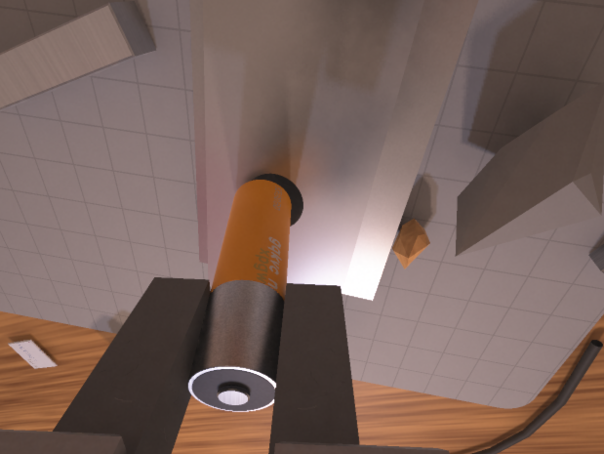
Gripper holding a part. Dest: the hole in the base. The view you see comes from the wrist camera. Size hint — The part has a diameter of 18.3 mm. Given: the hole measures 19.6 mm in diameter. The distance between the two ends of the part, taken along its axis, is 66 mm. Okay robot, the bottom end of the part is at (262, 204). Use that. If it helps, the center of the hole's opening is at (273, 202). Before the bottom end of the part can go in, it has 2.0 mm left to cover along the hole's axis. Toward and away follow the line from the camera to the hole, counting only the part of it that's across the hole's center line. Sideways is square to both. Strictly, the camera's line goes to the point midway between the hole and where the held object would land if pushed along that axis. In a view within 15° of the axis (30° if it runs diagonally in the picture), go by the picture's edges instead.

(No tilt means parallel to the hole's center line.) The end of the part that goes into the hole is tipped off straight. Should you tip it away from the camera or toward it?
away
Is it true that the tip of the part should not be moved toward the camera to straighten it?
Yes
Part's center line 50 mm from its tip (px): (243, 330)
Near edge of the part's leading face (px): (274, 182)
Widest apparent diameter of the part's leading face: 58 px
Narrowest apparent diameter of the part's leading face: 48 px
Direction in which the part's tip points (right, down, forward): [0.01, -0.71, 0.70]
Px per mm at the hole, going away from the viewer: 2.7
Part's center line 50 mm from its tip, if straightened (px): (205, 309)
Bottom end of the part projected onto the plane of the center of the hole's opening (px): (264, 201)
